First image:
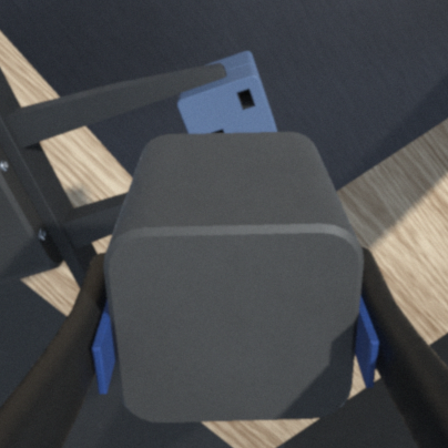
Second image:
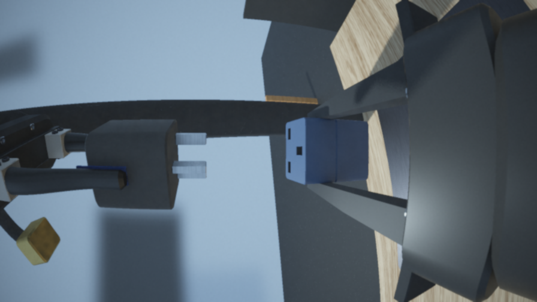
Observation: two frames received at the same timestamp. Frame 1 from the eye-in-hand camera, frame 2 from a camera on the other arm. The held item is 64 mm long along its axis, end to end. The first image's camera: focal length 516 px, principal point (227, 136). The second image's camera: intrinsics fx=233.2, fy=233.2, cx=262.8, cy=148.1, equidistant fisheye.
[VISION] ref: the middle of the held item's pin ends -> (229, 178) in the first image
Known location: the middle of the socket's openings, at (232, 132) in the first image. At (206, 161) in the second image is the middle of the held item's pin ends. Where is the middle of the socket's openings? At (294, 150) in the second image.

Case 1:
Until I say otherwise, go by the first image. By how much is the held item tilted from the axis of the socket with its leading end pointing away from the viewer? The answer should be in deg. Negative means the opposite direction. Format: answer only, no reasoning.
0
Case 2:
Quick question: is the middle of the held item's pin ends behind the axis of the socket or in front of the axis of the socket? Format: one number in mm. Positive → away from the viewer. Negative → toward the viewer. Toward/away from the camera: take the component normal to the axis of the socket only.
-6.1
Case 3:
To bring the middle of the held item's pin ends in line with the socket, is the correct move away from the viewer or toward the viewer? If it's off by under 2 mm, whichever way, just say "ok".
Away
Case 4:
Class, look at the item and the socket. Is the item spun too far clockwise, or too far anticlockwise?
clockwise
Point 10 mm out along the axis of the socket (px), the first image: (232, 141)
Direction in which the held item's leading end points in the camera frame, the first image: [-0.01, -0.36, 0.93]
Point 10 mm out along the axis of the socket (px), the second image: (279, 150)
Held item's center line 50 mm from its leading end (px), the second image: (123, 161)
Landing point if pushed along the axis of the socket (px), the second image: (294, 160)
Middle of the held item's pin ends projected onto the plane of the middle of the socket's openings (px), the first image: (227, 117)
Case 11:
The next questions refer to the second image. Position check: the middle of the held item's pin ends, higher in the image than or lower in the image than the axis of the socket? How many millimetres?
Lower, 6.3 mm
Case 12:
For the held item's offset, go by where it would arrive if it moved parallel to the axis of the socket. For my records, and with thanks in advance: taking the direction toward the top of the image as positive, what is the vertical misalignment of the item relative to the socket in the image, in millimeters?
-6.3 mm
